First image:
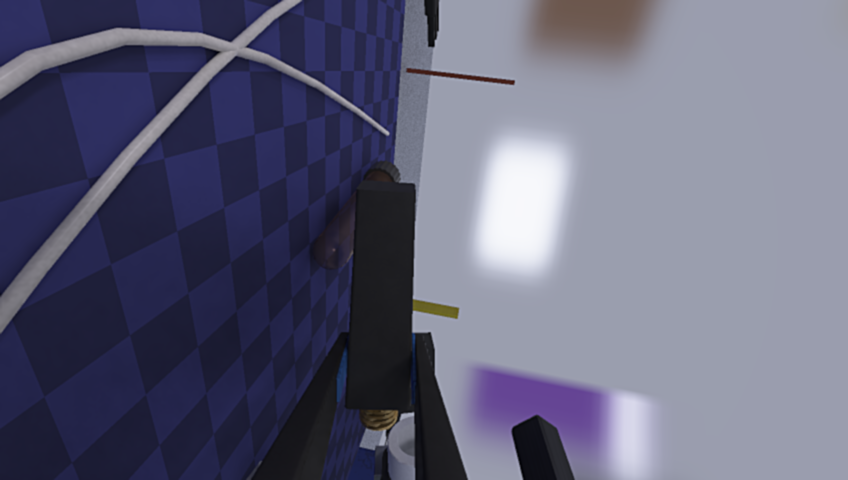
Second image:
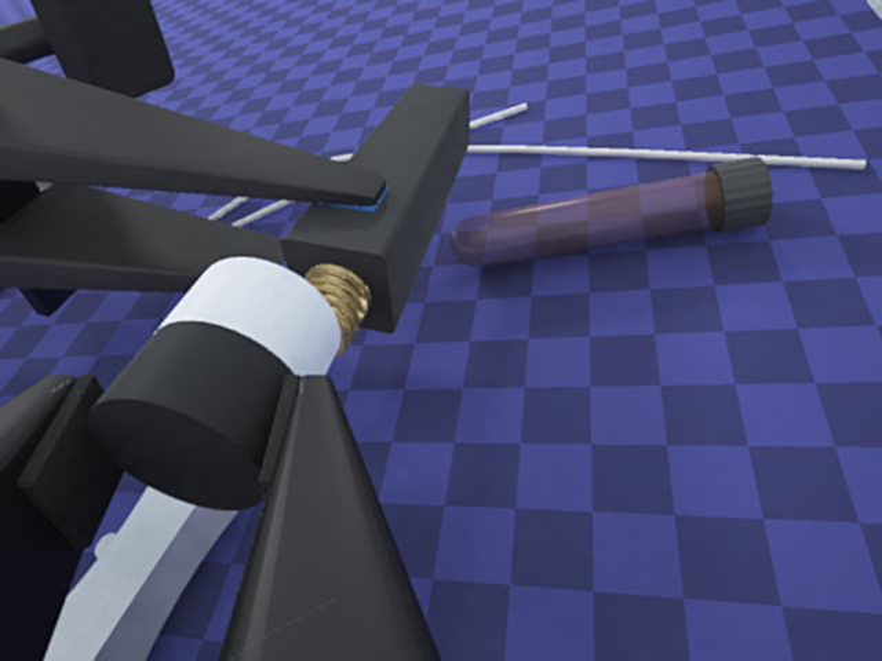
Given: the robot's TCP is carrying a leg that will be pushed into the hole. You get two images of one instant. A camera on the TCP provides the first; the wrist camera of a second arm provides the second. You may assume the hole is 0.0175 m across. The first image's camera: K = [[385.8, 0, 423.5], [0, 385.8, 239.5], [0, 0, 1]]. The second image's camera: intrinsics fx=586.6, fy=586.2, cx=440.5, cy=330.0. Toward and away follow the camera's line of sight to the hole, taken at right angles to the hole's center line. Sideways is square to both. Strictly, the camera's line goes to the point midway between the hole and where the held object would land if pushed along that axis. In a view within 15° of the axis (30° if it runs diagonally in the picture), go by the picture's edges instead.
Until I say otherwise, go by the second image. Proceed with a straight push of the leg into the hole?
Not yet. Swing the leg's rear end 5 degrees further from the camera, pivoting on its tip. Move the leg 8.5 mm to the left and 13.9 mm nearer to the camera. Then push it straight in.
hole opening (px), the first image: [417, 438]
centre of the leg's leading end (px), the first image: [378, 417]
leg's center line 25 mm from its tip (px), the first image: [380, 365]
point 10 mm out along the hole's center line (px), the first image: [417, 420]
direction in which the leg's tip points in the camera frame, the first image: [-0.07, 0.95, 0.30]
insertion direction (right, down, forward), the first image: [0.00, 0.93, 0.36]
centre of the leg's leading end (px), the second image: [312, 335]
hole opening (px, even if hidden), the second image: [270, 316]
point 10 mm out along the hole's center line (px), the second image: [293, 281]
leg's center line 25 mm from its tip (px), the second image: [356, 259]
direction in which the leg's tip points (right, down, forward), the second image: [-0.28, 0.71, -0.64]
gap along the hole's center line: 12.3 mm
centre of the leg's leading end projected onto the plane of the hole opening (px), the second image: [288, 378]
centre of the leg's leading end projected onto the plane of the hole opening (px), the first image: [379, 440]

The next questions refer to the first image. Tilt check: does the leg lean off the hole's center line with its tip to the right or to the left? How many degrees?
4 degrees left
